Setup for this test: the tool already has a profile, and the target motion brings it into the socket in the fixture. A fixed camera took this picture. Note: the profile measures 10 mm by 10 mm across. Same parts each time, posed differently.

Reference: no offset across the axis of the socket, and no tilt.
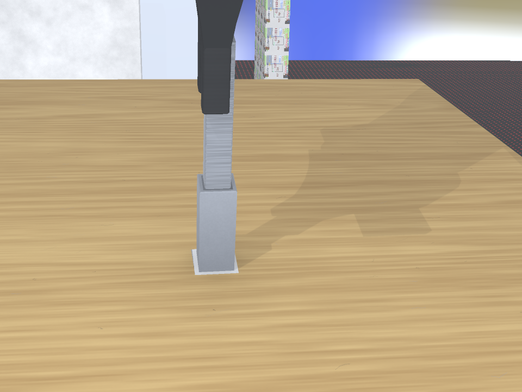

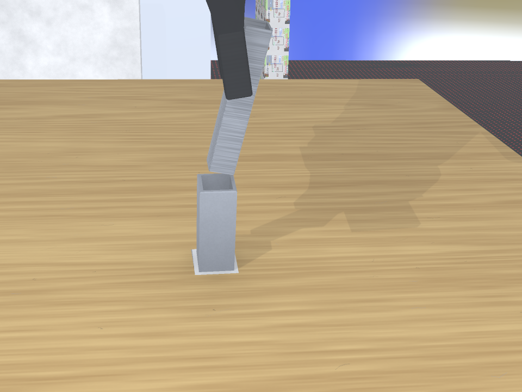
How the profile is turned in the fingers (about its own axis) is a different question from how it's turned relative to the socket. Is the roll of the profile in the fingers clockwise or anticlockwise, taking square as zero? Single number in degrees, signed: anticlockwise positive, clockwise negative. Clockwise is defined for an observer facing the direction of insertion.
1
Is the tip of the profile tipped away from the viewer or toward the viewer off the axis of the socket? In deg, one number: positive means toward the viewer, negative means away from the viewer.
2
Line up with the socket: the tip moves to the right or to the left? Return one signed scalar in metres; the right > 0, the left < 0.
-0.001
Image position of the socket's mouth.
[216, 182]

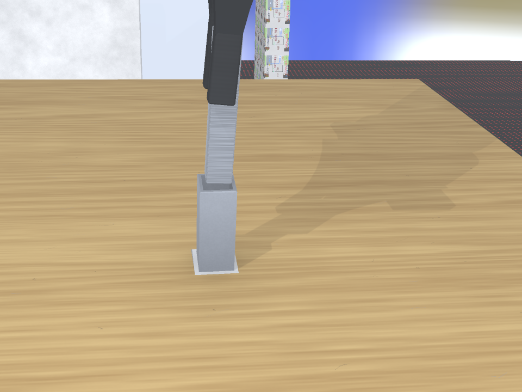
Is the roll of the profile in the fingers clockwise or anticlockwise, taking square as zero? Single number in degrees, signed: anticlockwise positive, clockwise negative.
0
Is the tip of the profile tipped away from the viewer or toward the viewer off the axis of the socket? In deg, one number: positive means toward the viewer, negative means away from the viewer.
1
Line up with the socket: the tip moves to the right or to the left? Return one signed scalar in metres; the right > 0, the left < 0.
0.000
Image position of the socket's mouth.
[216, 182]

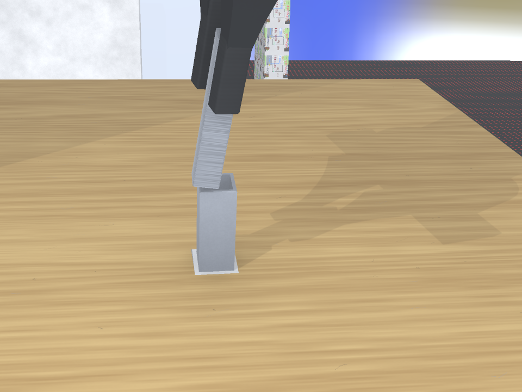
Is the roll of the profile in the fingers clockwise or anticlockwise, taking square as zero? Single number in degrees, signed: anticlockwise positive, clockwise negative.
-16
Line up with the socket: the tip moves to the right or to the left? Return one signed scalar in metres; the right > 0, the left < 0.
0.004
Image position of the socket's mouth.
[216, 182]

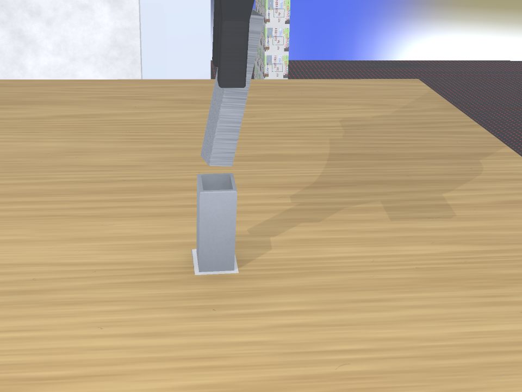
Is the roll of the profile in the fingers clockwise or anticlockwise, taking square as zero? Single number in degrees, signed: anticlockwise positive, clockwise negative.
15
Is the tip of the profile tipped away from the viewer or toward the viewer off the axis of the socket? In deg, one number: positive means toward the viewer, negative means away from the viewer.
7
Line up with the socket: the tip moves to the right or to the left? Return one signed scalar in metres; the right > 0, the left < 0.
0.000
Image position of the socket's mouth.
[216, 182]

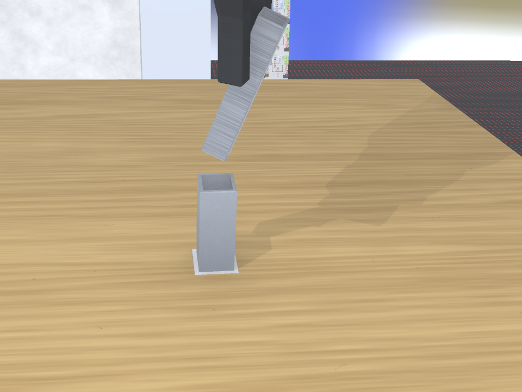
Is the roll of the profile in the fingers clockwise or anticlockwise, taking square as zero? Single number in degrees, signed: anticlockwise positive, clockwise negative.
9
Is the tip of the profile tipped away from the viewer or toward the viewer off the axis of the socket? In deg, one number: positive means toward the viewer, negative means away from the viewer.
-5
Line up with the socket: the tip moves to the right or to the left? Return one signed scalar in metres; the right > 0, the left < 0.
0.000
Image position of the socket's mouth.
[216, 182]

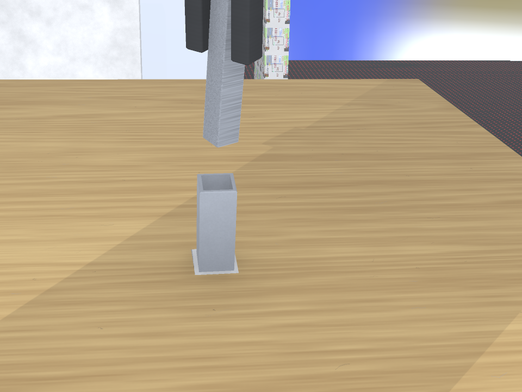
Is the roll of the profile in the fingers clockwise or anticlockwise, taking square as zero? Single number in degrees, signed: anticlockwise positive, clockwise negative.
-19
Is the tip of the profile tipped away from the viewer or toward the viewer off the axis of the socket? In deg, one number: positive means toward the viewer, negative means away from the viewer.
0
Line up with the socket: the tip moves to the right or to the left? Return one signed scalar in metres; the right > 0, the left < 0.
-0.001
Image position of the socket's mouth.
[216, 182]

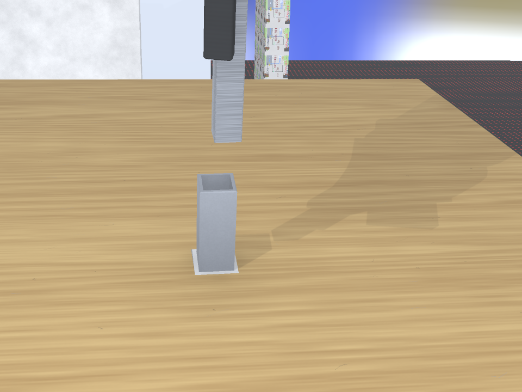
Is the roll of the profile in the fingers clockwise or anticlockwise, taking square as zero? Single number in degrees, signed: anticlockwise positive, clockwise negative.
16
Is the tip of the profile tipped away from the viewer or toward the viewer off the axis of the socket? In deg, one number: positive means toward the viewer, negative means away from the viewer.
-1
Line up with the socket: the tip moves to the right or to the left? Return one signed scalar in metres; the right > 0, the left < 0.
-0.003
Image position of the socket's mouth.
[216, 182]
